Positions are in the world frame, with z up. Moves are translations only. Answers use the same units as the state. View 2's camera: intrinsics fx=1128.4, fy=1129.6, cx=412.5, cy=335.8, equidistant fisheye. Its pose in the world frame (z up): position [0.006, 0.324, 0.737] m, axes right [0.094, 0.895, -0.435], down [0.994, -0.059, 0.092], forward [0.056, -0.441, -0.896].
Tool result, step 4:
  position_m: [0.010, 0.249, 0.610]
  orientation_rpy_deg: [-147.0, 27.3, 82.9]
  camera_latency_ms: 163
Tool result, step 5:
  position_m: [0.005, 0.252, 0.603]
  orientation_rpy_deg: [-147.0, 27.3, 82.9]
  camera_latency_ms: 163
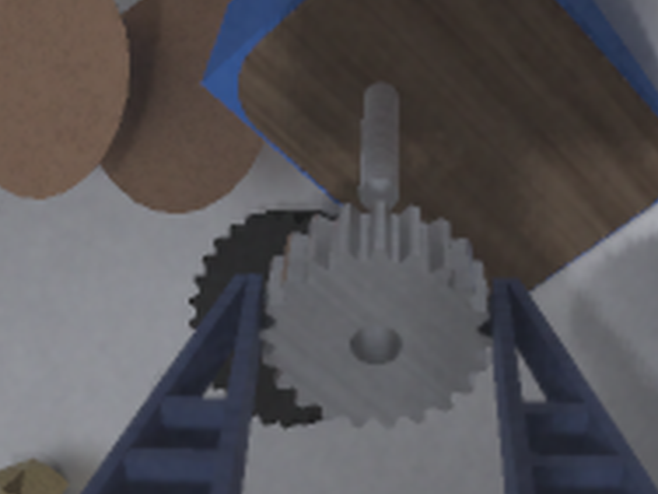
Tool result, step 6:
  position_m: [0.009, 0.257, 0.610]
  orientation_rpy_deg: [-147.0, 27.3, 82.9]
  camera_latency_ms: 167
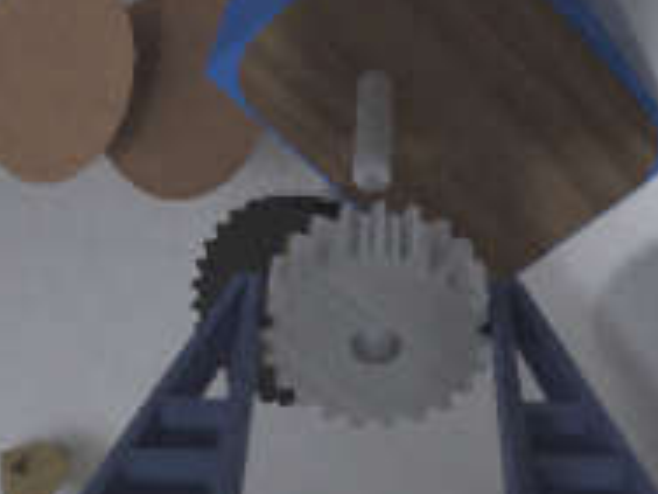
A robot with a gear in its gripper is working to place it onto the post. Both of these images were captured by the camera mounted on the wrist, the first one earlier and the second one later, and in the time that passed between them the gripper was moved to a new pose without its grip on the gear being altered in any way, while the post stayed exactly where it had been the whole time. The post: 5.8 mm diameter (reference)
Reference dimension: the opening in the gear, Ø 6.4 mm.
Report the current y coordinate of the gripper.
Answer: 0.257 m

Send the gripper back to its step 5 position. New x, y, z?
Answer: [0.005, 0.252, 0.603]
